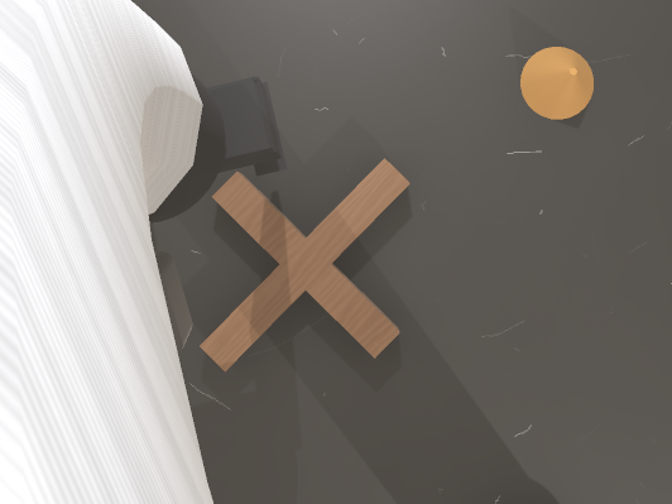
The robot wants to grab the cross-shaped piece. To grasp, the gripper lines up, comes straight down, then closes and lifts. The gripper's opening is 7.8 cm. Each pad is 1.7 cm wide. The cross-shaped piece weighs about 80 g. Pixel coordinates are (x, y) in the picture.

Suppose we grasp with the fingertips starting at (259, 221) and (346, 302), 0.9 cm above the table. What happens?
A finger hits the cross-shaped piece on the way in.
